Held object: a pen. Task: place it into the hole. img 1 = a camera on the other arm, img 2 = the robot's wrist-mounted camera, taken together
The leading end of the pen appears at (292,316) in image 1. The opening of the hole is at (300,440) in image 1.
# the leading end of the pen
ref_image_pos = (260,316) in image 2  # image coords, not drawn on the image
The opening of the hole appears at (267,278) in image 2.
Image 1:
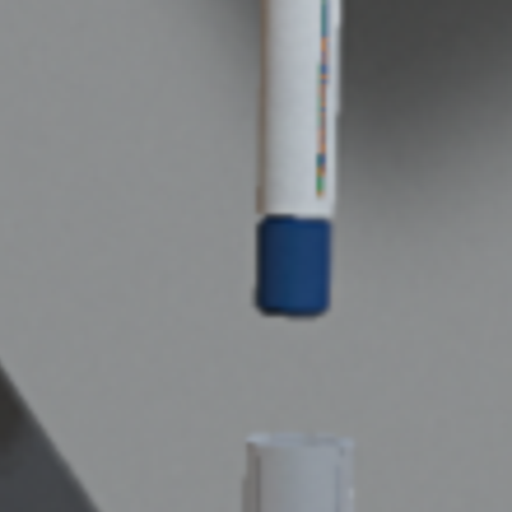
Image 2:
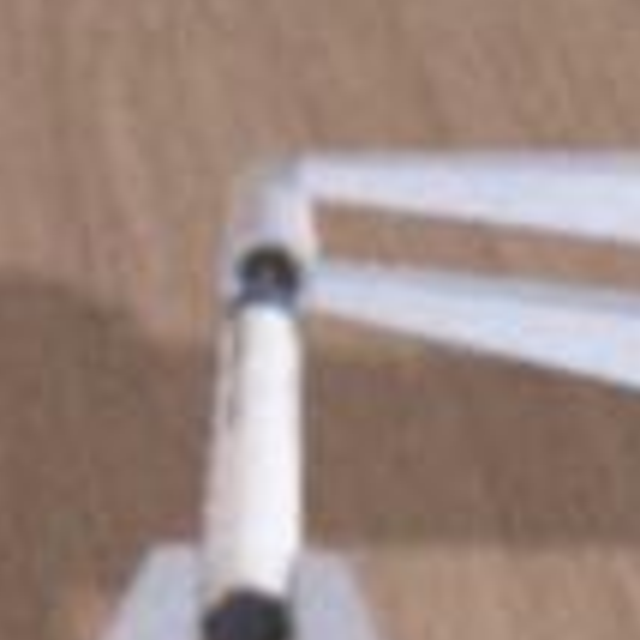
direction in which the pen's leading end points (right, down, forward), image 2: [0.04, -0.37, 0.93]
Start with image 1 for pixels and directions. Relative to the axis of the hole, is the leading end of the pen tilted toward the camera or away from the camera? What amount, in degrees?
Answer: 0 degrees
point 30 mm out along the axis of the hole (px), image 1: (307,157)
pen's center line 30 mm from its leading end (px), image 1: (299,33)
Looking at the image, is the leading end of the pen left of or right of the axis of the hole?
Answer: left
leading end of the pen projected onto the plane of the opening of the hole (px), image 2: (261,286)
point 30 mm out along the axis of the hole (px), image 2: (264,347)
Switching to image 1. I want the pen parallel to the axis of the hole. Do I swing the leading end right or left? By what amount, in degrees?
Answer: 0 degrees
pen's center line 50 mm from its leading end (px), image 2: (253,457)
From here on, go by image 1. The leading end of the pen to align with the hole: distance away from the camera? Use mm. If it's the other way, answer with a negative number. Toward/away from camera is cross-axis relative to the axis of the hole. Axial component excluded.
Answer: -0.6
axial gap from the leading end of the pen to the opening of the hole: 13.2 mm
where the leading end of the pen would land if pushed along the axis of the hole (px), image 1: (289,439)
